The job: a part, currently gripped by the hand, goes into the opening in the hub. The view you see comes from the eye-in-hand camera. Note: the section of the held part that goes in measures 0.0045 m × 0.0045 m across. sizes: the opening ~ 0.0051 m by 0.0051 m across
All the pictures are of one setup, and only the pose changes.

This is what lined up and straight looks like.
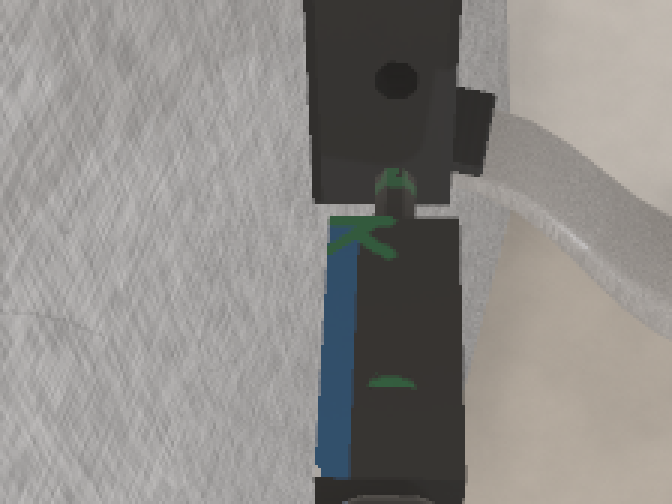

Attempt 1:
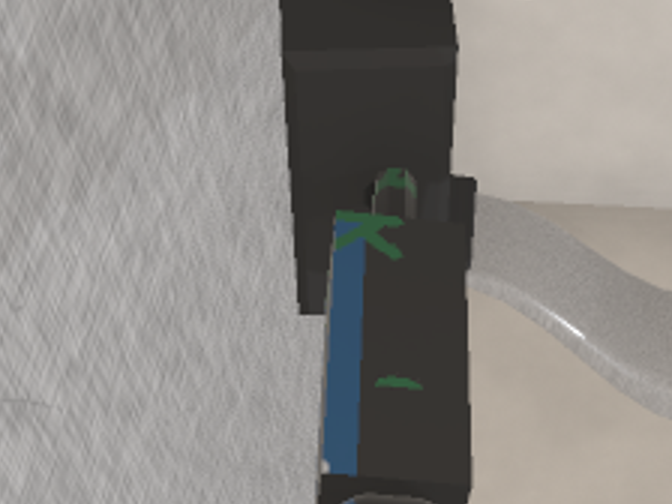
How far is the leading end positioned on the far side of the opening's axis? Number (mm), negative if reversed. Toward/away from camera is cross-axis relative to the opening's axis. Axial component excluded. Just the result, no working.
-2.0
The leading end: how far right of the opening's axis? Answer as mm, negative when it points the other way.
1.1
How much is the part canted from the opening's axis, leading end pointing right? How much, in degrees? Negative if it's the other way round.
4
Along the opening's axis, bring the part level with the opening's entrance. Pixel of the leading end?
[394, 181]
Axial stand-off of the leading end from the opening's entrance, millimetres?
0.3 mm

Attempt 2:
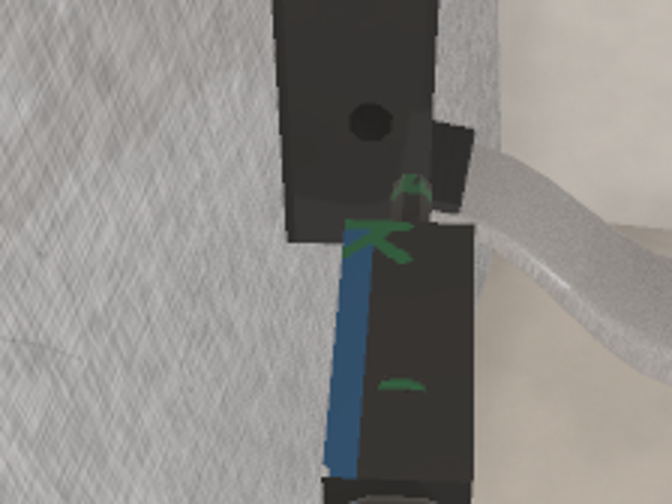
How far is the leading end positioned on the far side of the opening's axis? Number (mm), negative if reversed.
0.3
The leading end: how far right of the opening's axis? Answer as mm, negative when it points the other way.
5.0
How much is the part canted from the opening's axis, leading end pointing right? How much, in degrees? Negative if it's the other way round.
2
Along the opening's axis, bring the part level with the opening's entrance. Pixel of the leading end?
[412, 125]
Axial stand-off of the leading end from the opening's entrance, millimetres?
11.5 mm

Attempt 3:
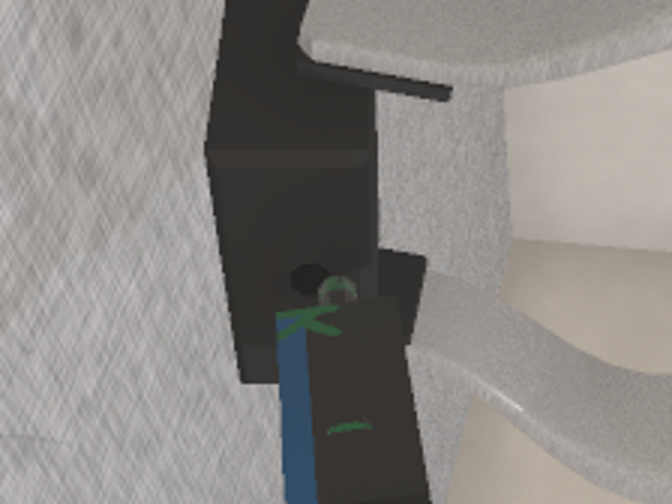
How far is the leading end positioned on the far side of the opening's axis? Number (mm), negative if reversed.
-0.5
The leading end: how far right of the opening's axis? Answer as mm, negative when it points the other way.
3.3
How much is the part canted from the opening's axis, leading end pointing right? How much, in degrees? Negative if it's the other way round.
-5
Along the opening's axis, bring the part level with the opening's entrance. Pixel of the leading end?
[338, 279]
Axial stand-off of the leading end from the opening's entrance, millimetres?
2.1 mm

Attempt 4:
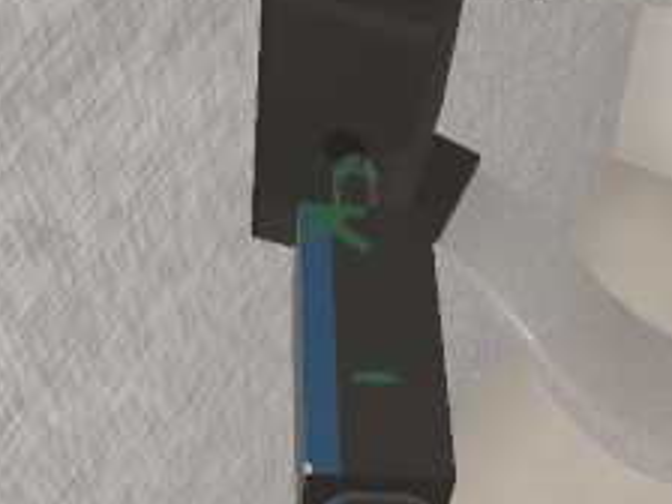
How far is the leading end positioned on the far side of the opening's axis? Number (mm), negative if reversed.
-2.6
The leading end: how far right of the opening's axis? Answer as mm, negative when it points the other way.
1.9
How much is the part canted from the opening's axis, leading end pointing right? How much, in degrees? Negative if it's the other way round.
-15
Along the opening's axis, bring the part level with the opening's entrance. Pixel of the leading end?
[365, 139]
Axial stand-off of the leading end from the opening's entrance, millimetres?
5.1 mm

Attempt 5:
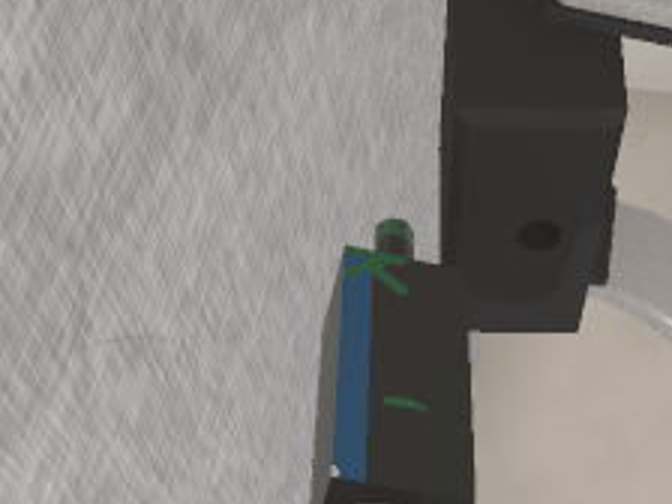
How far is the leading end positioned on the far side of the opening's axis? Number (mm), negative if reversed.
-2.0
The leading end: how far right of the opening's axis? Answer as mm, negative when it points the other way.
-17.2
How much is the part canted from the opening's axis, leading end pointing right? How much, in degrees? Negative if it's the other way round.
-1
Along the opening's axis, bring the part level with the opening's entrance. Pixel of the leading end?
[393, 229]
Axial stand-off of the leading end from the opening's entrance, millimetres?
0.7 mm

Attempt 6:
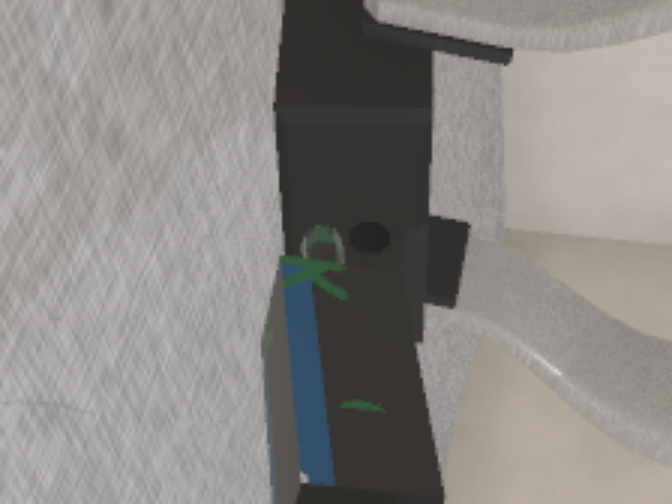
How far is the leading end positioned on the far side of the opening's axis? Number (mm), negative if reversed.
-6.6
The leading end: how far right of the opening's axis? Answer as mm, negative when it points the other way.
-5.8
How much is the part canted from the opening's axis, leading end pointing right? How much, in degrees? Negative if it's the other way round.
-7
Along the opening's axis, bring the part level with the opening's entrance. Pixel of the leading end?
[324, 193]
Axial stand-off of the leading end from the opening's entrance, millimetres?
8.5 mm

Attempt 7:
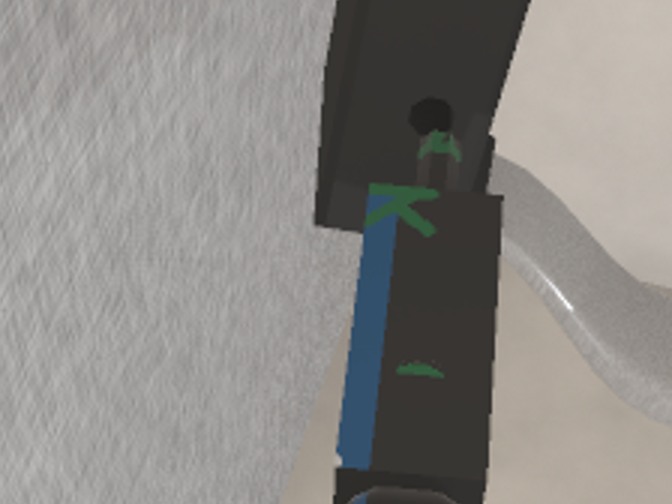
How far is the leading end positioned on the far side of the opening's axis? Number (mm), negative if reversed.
-3.5
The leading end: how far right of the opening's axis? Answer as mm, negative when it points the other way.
0.9
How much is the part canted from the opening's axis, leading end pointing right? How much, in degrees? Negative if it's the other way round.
4
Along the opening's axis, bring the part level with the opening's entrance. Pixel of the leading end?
[439, 91]
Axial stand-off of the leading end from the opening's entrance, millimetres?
9.9 mm
